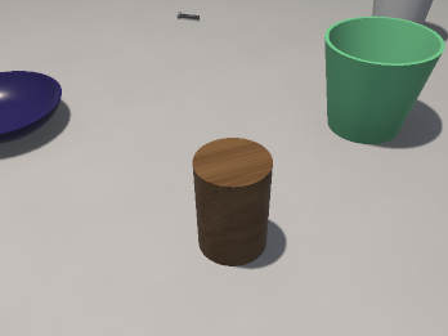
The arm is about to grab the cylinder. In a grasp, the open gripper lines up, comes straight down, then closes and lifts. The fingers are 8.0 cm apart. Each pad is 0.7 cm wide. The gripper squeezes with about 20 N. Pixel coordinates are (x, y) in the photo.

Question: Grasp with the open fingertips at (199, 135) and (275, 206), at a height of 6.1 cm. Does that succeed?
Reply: Yes
